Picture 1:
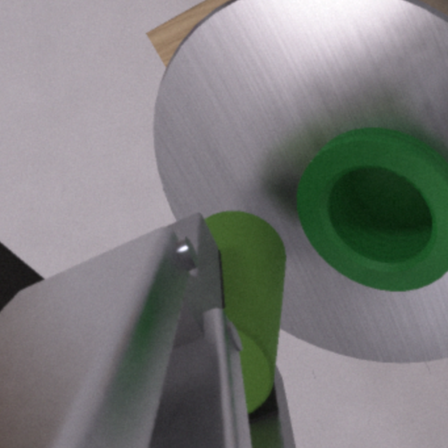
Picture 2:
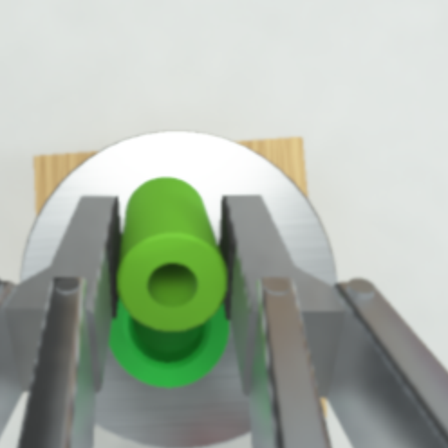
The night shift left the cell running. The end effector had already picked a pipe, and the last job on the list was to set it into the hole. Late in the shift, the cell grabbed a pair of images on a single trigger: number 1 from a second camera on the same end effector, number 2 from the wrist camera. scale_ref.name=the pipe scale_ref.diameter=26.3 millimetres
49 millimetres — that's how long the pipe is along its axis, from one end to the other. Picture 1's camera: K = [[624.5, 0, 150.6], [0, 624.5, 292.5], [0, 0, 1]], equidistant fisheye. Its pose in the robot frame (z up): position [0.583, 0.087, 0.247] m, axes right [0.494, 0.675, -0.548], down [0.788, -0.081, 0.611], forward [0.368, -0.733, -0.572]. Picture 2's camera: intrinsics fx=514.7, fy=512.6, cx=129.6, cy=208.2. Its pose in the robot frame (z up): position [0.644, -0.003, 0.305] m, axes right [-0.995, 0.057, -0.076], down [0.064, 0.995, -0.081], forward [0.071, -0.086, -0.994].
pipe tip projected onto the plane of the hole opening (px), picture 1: (253, 235)

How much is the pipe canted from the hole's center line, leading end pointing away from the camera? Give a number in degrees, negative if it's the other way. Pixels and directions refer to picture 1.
20

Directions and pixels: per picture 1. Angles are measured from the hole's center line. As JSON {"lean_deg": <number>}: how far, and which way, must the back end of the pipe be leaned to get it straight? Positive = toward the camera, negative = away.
{"lean_deg": -20}

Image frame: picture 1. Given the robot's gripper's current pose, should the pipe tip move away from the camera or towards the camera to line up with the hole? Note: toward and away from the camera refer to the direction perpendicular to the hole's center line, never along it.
towards
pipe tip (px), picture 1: (235, 257)
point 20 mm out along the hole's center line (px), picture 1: (349, 270)
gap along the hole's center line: 10.2 mm

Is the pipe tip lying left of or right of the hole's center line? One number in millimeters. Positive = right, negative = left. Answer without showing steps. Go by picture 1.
-23.7
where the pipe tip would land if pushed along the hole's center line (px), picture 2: (165, 216)
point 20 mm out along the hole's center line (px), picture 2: (166, 333)

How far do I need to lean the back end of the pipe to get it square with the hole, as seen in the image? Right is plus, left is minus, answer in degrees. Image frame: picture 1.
-14°

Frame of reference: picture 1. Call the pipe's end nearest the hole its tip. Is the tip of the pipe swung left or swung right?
It's swung left.
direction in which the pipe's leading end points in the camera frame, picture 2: [0.03, -0.34, 0.94]
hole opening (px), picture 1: (377, 221)
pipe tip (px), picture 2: (165, 214)
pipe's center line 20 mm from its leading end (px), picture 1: (225, 297)
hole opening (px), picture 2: (166, 324)
